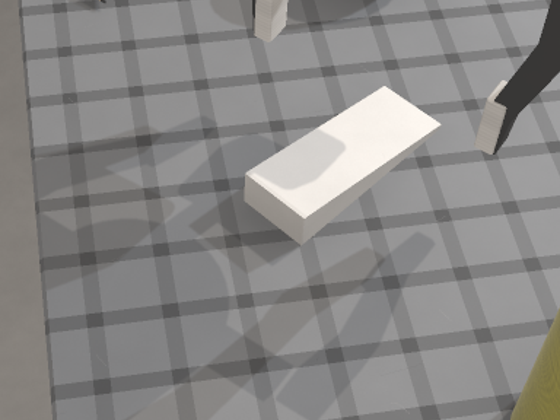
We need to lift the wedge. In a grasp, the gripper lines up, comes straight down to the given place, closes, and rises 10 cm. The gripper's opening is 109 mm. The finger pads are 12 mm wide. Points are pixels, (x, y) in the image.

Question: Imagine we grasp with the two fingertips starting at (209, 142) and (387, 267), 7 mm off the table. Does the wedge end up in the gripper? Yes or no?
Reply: Yes
